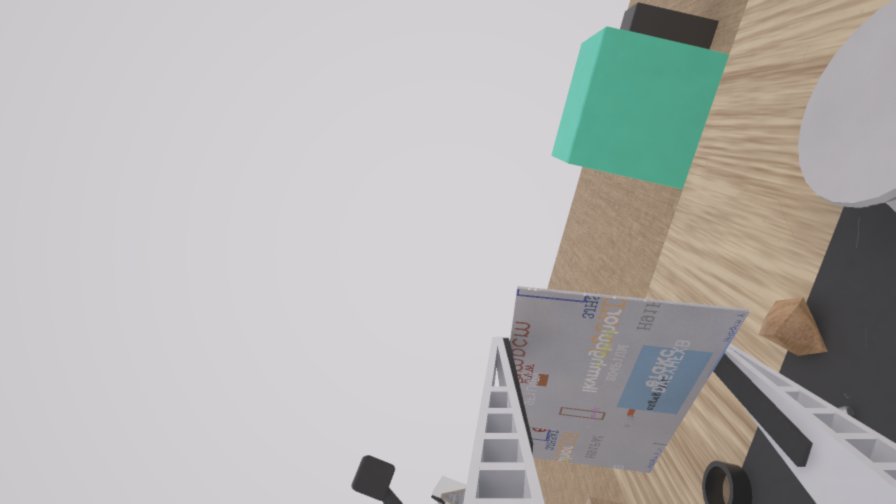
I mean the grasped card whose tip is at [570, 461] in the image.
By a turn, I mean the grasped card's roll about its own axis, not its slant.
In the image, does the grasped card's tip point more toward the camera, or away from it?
Away
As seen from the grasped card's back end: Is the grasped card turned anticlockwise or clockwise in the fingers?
Clockwise
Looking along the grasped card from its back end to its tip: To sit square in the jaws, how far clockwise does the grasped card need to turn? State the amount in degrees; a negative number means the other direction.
-8
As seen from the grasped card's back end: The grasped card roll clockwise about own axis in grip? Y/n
Yes
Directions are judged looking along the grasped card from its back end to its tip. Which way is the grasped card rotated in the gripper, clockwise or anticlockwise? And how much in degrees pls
Clockwise, 8 degrees
